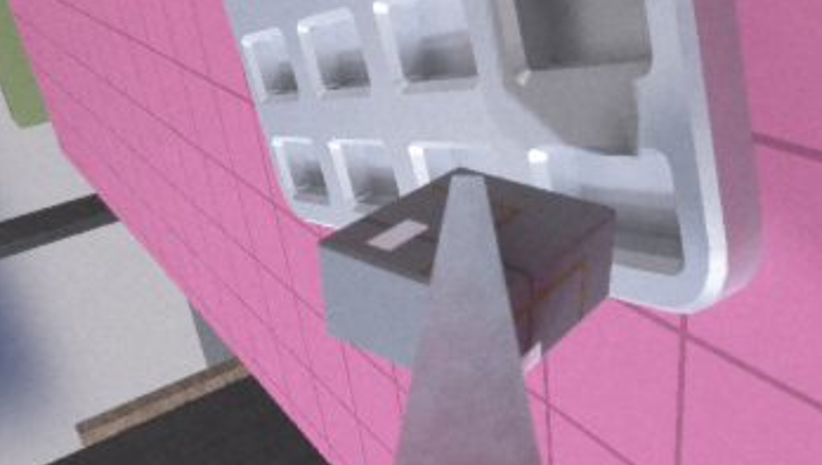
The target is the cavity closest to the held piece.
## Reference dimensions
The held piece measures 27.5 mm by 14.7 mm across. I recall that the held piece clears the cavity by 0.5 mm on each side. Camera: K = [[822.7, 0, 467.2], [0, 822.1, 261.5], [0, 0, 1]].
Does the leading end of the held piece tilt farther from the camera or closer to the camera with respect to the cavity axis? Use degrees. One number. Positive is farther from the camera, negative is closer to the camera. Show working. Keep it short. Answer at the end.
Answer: If it were straight, the held piece would be seen about 57° from end-on
It's seen about 39° from end-on
Its rear end leans 57 - 39 = 18° closer to the camera, so its leading end points farther from the camera
So: 18

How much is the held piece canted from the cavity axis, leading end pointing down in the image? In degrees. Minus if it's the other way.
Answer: -7

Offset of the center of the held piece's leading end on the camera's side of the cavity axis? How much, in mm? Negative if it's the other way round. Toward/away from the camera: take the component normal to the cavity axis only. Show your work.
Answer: Leading end at [532, 229], cavity at [600, 206]
Gap along the axis ≈ 13.0 mm
Pushed straight in, it lands at [595, 202]
Its miss has a component of 3.1 px farther from the camera
Scale that way ≈ 3.97 px/mm
Offset = 3.1 / 3.97 = 0.8 mm
So: -0.8

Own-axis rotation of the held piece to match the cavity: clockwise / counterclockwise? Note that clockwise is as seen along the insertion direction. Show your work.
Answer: Across its leading end, its midline runs from [530, 268] to [533, 188]
Matched to the cavity, that would run from [541, 270] to [522, 187]
So it's rolled about 17° clockwise
So: counterclockwise

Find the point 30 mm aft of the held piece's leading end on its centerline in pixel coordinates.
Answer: [406, 316]

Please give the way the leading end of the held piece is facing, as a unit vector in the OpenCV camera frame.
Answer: [0.58, -0.39, 0.72]

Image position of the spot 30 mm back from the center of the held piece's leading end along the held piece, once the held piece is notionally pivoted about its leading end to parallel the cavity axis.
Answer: [358, 303]
